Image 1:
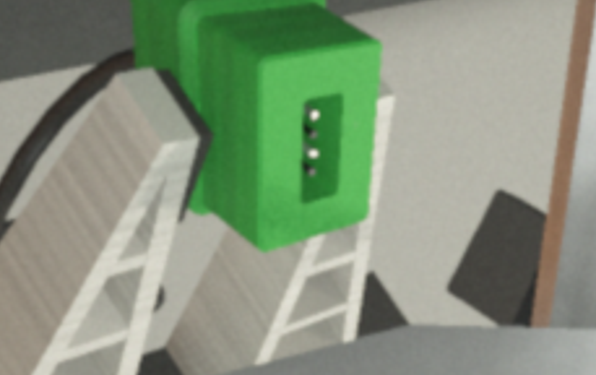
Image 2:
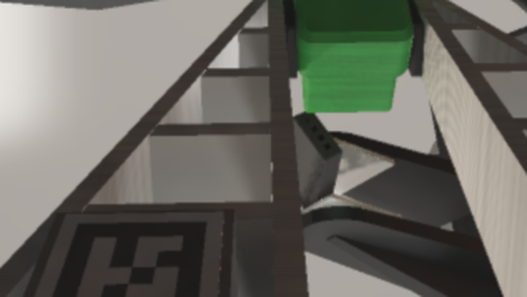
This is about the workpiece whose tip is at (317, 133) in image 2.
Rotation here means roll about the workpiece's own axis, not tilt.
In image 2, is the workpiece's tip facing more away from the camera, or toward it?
toward
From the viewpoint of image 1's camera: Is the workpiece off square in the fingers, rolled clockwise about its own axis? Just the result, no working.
yes
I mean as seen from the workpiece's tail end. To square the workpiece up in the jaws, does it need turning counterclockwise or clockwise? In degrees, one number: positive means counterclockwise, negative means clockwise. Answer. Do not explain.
30
